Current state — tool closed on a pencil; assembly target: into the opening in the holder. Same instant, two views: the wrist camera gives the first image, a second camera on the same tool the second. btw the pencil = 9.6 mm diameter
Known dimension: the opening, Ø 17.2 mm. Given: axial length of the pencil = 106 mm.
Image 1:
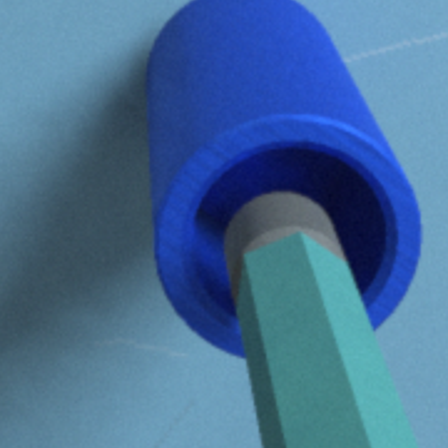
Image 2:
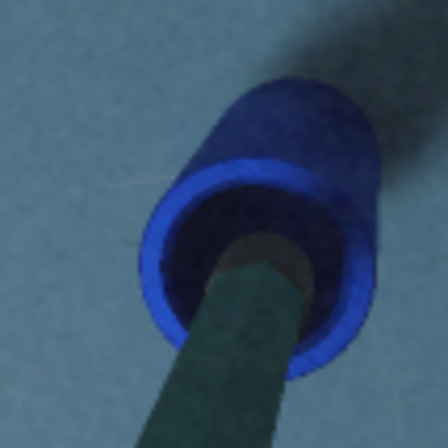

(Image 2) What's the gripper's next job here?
It's lined up and straight, so push it straight in.
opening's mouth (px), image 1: [290, 244]
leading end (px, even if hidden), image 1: [278, 240]
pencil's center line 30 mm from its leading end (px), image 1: [322, 392]
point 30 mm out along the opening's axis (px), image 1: [334, 398]
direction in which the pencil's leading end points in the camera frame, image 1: [-0.22, -0.32, 0.92]
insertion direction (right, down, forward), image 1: [-0.21, -0.33, 0.92]
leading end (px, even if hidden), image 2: [265, 277]
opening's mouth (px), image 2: [255, 271]
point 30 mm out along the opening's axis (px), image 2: [218, 376]
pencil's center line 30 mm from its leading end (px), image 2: [229, 385]
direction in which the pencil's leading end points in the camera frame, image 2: [0.23, -0.19, 0.96]
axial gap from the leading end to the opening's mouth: 0.2 mm
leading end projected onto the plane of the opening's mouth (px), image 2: [265, 276]
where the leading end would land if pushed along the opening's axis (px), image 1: [278, 240]
